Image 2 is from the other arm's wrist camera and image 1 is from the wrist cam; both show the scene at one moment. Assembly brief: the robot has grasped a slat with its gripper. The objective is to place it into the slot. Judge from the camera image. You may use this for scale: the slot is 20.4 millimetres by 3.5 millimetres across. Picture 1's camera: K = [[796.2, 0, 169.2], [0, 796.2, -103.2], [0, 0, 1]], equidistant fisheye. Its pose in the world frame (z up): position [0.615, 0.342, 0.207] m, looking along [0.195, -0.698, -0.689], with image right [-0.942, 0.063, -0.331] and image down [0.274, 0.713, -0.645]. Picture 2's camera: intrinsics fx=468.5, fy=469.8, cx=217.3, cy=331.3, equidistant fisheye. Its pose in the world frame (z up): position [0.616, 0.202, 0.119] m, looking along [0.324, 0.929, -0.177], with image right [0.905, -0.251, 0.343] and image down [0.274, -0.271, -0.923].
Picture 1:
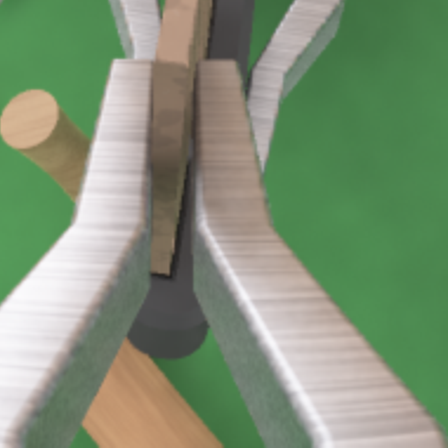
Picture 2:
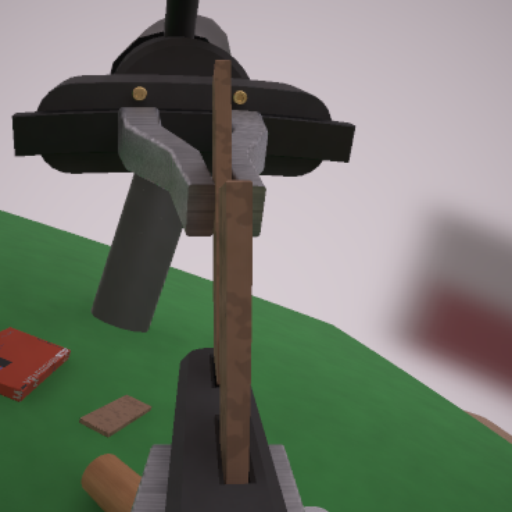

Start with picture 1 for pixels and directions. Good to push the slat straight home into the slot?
Yes. It's lined up and straight, so push it straight in.
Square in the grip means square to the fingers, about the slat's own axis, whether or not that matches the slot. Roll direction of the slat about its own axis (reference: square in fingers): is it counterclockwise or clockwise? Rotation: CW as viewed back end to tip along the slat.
clockwise
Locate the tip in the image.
x=169, y=215
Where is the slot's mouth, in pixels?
x=170, y=215
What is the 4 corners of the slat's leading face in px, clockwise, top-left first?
x=169, y=158, x=187, y=161, x=169, y=274, x=150, y=272
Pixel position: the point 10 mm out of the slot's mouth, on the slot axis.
x=171, y=192
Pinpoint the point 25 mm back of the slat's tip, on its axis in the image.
x=174, y=149
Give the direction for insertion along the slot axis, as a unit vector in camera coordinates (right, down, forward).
[-0.03, 0.69, 0.73]
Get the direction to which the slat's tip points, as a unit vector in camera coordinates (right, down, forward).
[-0.03, 0.69, 0.73]
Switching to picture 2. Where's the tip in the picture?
x=221, y=368
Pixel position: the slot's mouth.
x=221, y=369
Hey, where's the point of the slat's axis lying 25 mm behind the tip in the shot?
x=221, y=253
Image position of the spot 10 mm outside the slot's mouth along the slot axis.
x=221, y=324
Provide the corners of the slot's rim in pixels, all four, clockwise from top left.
x=212, y=354, x=226, y=354, x=232, y=386, x=215, y=386
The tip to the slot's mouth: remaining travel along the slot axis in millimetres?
0.1 mm
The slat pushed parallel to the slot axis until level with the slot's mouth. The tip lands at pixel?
x=221, y=369
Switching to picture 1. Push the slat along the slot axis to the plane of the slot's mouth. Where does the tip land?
x=169, y=215
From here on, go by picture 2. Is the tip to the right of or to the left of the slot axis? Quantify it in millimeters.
0.1 mm right
